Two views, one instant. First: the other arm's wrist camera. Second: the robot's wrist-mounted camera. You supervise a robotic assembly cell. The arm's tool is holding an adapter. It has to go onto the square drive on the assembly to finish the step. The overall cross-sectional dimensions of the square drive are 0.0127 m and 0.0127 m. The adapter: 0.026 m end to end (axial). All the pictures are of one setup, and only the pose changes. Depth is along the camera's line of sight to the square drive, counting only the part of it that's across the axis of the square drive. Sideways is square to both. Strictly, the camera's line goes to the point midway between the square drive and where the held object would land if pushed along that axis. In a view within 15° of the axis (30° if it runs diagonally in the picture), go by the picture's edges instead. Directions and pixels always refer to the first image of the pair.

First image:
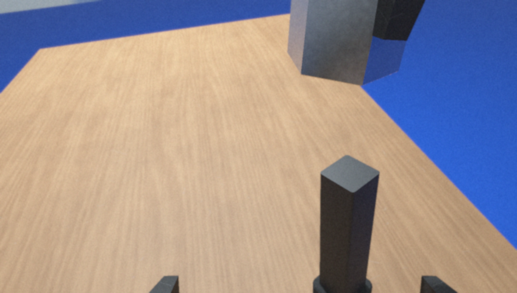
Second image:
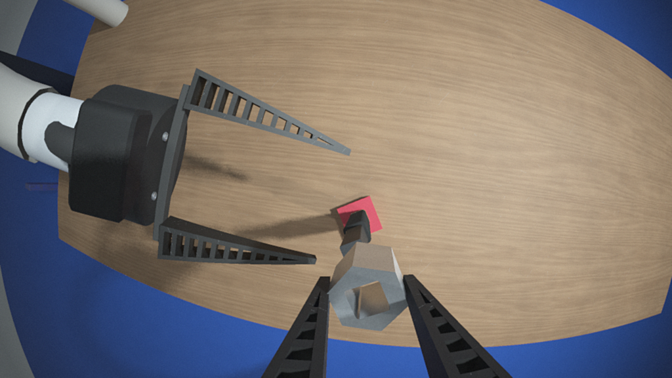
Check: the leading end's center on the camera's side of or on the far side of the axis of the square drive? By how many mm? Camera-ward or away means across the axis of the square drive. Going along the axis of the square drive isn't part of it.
6.9 mm to the far side
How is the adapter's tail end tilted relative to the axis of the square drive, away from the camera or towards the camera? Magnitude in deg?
2.2° away
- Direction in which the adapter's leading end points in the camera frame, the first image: [-0.04, 0.82, 0.57]

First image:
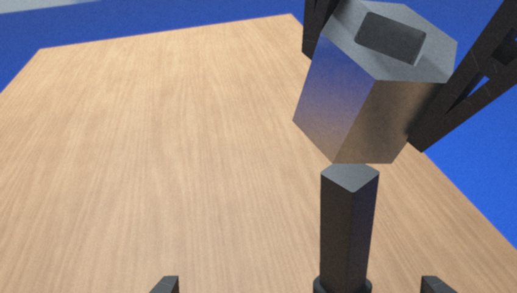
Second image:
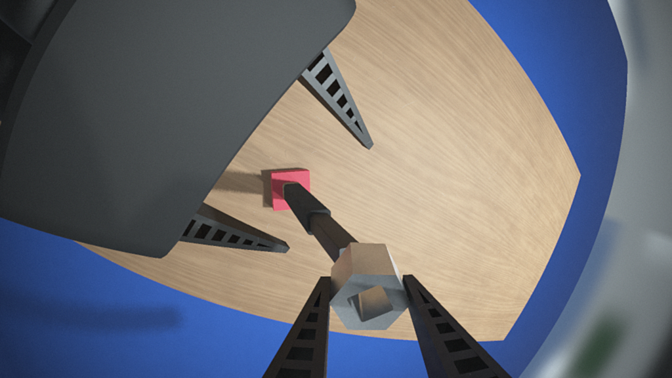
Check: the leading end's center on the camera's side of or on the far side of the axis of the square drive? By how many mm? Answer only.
5.6 mm to the camera's side
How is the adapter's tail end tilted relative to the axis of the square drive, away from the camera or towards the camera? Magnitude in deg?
13.6° towards
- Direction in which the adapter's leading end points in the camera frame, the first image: [-0.16, 0.61, 0.78]

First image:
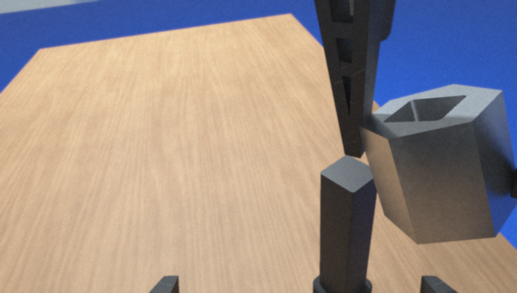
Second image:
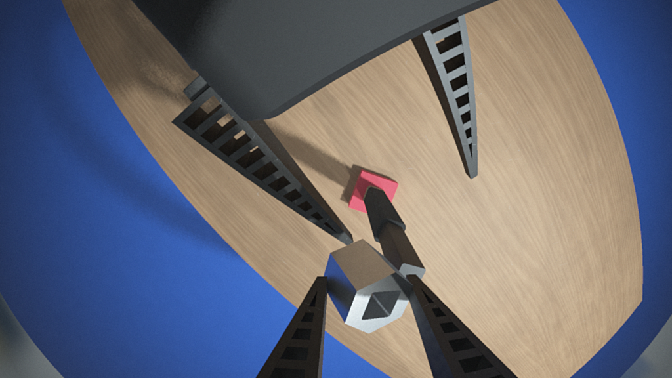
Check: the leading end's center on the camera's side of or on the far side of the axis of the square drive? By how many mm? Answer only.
13.1 mm to the camera's side
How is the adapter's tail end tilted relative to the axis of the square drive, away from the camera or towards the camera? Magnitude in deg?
9.5° away
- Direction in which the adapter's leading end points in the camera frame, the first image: [0.35, 0.89, 0.29]
